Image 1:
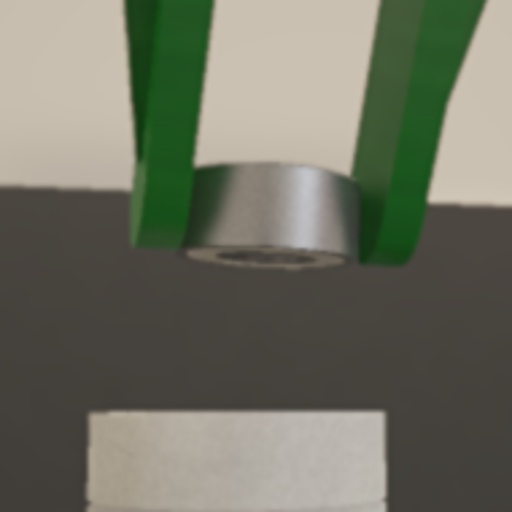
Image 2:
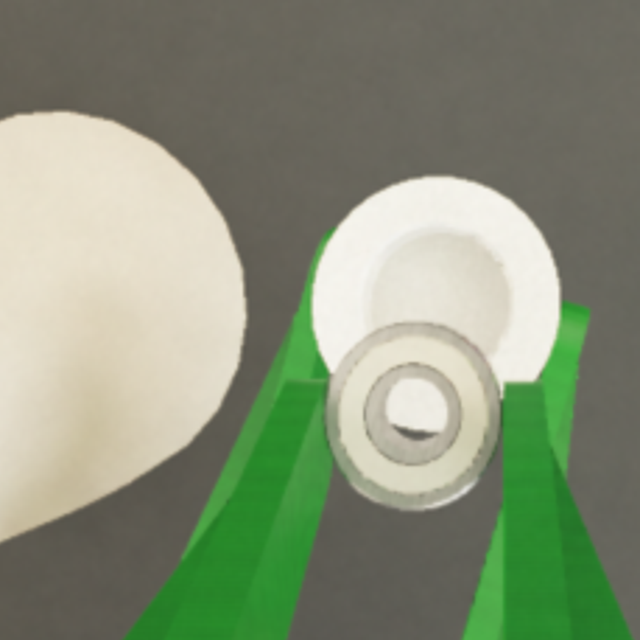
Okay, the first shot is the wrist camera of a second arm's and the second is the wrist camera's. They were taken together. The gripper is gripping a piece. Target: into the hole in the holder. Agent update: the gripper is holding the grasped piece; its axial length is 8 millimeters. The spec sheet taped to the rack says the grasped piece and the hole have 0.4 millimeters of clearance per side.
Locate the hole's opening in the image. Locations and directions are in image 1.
[239, 412]
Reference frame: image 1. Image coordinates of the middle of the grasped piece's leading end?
[265, 257]
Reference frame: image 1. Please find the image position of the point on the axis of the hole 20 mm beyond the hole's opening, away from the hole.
[241, 232]
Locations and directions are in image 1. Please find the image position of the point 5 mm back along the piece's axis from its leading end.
[268, 208]
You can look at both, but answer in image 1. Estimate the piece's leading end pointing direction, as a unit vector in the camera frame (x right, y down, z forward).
[-0.04, 0.99, -0.14]
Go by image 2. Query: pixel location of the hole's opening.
[435, 300]
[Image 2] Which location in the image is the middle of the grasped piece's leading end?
[418, 407]
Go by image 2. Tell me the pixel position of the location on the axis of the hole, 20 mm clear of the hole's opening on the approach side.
[418, 288]
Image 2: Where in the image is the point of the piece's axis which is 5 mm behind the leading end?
[415, 411]
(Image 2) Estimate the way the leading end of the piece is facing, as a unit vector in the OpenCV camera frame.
[0.02, 0.21, 0.98]
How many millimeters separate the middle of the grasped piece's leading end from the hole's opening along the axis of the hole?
15.1 mm
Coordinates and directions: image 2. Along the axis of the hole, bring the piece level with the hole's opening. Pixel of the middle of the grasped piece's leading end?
[432, 401]
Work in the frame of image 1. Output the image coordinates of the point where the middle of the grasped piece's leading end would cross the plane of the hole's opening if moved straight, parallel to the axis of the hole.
[264, 412]
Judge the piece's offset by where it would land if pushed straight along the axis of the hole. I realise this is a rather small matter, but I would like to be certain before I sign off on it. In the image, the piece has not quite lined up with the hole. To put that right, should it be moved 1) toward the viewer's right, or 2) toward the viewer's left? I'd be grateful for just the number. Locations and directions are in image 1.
2
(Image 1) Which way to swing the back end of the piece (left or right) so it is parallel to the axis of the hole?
Left
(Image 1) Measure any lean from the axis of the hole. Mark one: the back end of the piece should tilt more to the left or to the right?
left
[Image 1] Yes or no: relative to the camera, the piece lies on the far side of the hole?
No
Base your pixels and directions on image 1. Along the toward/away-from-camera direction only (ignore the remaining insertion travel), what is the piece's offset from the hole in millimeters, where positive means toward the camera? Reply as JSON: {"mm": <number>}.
{"mm": 12.1}
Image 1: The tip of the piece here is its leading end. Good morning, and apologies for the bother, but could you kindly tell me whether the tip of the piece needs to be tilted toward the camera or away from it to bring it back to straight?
Toward
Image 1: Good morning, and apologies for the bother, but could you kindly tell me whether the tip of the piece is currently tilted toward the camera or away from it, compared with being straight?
Away
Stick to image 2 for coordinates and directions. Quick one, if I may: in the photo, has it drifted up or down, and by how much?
Down, 12.3 mm
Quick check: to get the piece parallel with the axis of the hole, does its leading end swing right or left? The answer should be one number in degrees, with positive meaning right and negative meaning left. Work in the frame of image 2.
2
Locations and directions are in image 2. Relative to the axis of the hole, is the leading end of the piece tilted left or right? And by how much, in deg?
2° left
